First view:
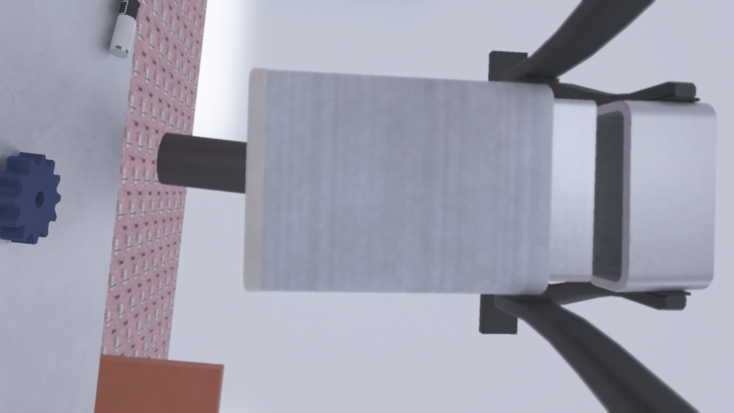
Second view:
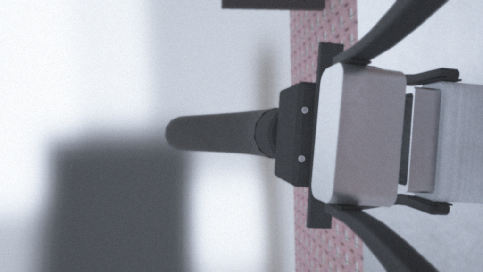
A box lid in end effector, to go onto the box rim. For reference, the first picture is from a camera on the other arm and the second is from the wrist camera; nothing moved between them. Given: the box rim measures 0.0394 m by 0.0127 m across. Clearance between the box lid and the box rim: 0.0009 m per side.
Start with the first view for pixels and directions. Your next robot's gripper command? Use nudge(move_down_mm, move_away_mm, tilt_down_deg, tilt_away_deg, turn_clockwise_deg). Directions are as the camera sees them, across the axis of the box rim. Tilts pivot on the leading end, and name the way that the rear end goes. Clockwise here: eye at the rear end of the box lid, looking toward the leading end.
nudge(-0.9, -11.0, 2, -2, 2)

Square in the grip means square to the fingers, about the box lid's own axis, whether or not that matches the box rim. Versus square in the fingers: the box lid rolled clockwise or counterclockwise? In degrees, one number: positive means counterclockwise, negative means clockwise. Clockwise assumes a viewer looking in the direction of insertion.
0
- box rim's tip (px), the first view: (579, 191)
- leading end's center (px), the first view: (605, 196)
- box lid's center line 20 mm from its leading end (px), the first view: (679, 196)
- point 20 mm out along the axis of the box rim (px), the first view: (662, 194)
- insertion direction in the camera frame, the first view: [-0.99, -0.03, -0.11]
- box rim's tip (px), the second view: (401, 139)
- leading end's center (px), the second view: (386, 139)
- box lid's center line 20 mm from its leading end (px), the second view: (331, 133)
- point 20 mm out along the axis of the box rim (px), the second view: (352, 135)
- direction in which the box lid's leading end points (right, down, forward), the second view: [0.98, 0.10, 0.15]
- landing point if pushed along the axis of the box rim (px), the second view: (419, 141)
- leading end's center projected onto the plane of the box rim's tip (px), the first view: (557, 195)

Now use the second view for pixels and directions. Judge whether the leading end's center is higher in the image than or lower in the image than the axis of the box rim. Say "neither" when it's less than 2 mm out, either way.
neither
